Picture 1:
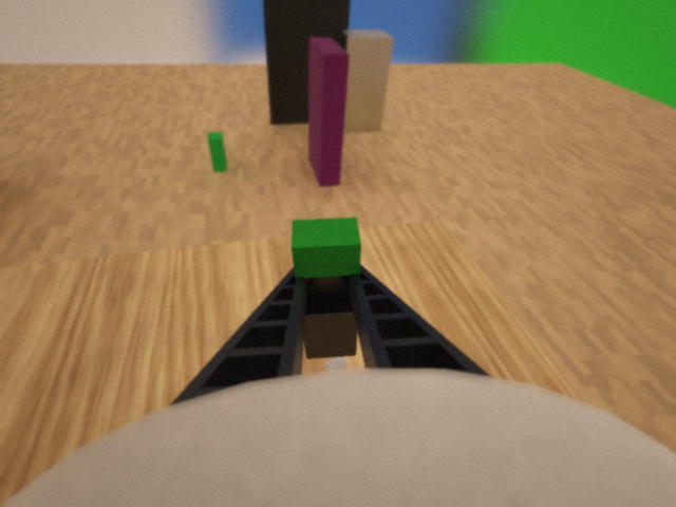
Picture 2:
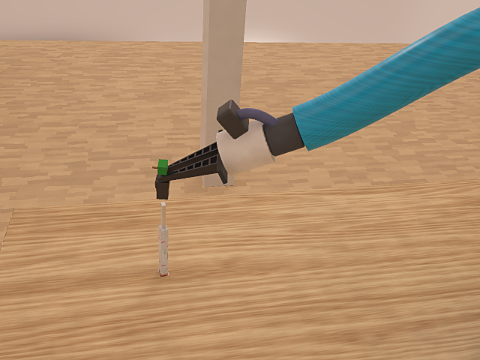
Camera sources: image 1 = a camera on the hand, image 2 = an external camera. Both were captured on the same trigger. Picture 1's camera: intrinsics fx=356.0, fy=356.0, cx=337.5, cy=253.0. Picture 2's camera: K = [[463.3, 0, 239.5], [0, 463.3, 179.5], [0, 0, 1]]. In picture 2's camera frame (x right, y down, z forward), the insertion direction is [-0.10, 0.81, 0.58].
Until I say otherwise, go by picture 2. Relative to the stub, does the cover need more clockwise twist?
No.
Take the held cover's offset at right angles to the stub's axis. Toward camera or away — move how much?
2 mm away from the camera.
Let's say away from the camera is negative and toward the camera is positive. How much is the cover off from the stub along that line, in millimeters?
+2 mm
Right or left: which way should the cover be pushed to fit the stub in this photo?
It should be pushed to the right.
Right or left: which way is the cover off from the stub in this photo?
It's off to the left.
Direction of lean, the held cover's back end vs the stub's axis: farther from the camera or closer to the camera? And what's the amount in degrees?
0°
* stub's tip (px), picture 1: (336, 362)
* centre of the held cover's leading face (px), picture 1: (330, 339)
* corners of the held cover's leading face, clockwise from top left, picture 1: (305, 323), (352, 320), (356, 356), (305, 359)
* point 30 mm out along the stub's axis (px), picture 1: (335, 321)
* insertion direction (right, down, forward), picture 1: [0.01, 0.73, 0.69]
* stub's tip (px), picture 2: (163, 203)
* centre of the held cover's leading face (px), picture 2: (162, 195)
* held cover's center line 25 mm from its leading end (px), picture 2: (162, 181)
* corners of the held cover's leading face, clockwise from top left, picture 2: (157, 190), (169, 191), (167, 200), (156, 199)
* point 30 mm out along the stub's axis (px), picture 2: (163, 187)
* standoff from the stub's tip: 1.8 cm
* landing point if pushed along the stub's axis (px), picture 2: (162, 204)
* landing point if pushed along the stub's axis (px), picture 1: (331, 362)
